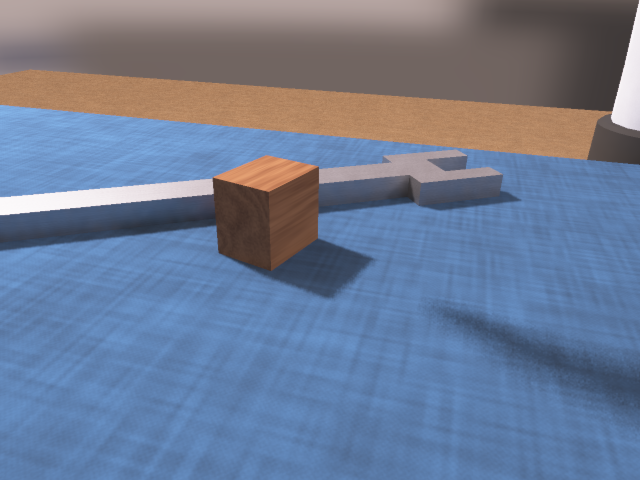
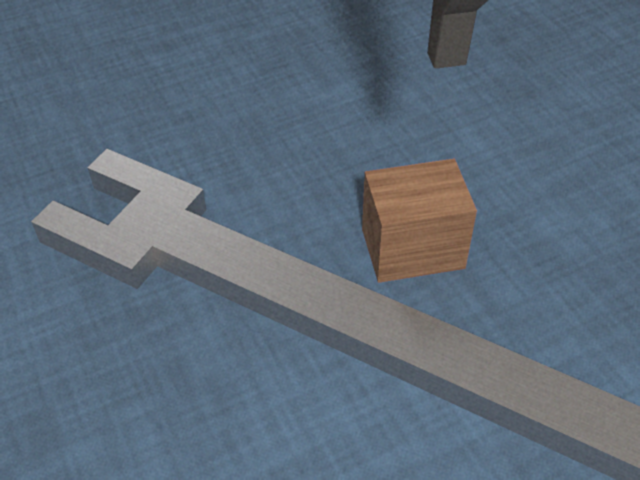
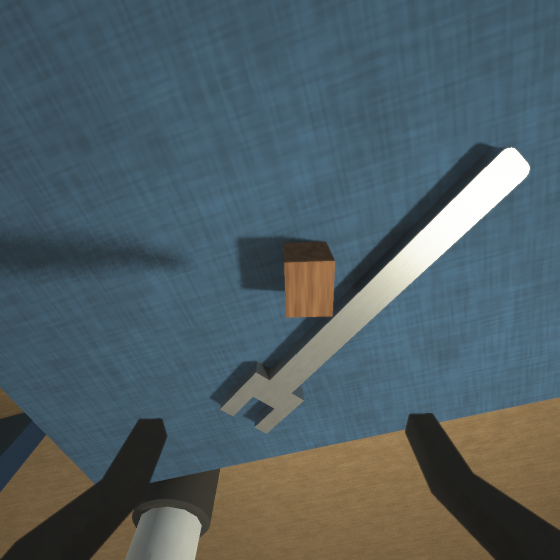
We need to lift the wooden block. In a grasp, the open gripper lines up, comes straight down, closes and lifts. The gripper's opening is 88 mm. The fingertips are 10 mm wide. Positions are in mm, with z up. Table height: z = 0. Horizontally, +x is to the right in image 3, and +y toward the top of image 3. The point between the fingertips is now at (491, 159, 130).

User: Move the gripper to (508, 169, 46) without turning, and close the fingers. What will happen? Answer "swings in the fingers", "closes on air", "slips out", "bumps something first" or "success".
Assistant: closes on air

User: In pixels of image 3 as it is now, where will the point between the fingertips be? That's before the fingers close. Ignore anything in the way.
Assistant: (311, 292)

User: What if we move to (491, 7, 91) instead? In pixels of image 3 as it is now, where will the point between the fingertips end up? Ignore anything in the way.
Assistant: (282, 524)

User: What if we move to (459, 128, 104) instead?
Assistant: (219, 422)
